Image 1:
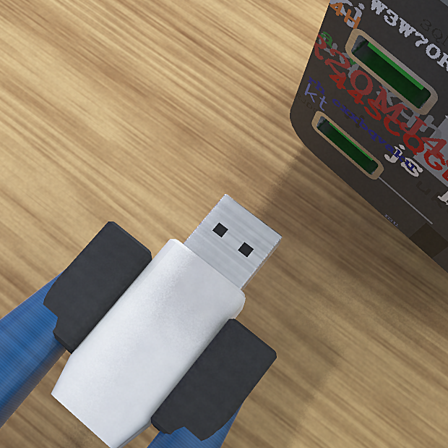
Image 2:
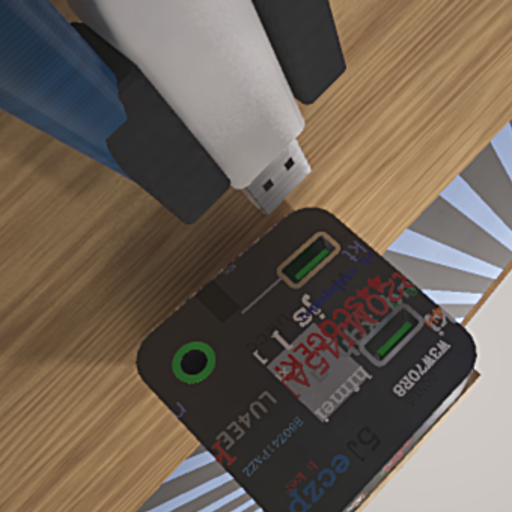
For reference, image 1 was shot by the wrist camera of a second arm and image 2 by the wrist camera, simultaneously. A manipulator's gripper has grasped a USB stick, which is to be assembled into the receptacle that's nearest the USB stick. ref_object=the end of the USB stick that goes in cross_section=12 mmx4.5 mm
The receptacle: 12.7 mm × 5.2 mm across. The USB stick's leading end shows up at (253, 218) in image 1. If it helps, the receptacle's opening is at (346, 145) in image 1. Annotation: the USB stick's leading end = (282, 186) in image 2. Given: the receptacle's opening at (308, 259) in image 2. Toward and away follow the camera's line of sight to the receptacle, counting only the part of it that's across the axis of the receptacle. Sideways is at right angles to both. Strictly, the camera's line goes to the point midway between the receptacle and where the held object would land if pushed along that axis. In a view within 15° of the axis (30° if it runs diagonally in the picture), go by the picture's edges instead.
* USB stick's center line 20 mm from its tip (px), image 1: (177, 310)
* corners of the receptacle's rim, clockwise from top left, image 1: (321, 114), (379, 164), (371, 175), (315, 127)
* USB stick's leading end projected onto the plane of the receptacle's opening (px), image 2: (308, 243)
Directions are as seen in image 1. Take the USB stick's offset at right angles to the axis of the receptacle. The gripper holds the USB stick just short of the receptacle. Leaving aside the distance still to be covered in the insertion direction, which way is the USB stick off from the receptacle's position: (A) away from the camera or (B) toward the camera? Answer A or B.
A
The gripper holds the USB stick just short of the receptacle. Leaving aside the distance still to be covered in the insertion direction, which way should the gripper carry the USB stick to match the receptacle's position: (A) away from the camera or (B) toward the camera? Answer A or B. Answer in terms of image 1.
B
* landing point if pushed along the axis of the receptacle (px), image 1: (330, 141)
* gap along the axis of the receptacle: 19.9 mm
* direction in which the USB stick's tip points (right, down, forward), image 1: [0.64, -0.72, 0.28]
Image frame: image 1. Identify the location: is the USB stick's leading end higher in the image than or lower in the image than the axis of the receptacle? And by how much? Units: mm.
2.4 mm higher
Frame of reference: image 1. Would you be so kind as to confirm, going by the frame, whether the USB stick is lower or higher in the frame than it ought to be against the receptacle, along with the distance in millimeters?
Higher, 2.4 mm
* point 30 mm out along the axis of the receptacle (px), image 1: (224, 266)
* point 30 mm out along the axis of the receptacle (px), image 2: (263, 167)
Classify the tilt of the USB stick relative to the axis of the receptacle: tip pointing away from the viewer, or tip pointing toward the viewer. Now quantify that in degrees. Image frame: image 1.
1° away
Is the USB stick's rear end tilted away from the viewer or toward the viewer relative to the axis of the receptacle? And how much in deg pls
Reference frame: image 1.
1° toward
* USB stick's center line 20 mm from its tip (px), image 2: (228, 102)
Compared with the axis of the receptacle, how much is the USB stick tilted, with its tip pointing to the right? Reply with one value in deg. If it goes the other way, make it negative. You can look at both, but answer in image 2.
5
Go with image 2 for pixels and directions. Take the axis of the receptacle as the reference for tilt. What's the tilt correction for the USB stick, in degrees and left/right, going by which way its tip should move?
5° left
